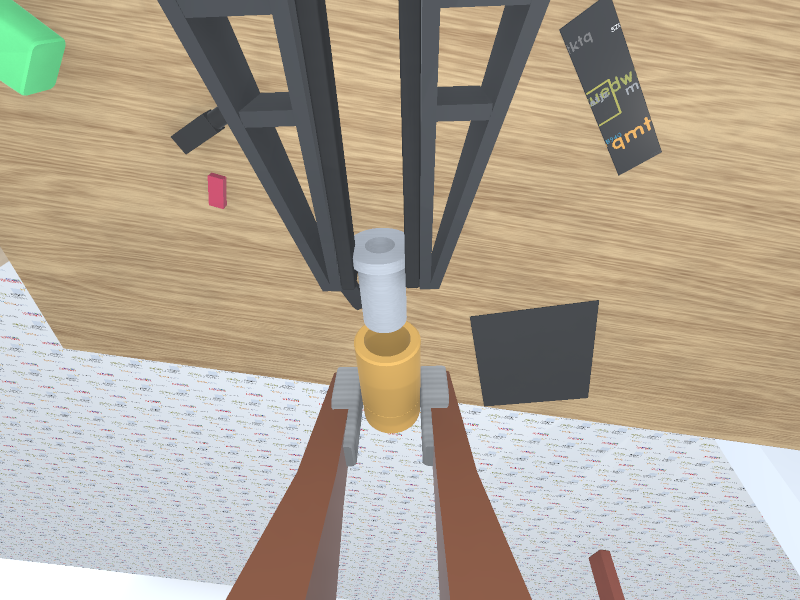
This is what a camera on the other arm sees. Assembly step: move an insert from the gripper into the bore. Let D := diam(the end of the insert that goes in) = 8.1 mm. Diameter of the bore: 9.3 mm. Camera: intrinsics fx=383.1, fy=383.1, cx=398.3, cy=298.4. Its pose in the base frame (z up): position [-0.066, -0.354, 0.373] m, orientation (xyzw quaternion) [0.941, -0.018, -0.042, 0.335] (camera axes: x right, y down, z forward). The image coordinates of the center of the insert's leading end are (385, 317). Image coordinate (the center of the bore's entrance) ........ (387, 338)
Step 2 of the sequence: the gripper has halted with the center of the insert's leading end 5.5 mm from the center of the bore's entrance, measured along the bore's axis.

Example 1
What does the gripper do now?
It's lined up and straight, so push it straight in.
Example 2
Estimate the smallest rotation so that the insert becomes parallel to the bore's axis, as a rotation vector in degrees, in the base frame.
[0, 0, 0]
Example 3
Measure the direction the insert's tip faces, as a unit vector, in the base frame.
[-0.03, -1.00, -0.02]
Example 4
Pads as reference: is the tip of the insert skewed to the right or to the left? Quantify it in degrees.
0.0°
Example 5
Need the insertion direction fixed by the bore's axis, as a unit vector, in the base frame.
[-0.03, -1.00, -0.02]
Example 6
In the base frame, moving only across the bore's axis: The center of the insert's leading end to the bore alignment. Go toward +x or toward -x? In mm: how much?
0.1 mm +x
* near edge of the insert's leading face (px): (386, 333)
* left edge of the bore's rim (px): (363, 340)
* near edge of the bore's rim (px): (388, 356)
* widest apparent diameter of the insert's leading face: 43 px
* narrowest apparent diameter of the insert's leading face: 29 px
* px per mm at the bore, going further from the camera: 3.7
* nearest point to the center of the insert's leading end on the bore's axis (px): (385, 318)
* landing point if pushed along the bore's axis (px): (386, 338)
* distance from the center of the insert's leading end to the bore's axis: 0.2 mm
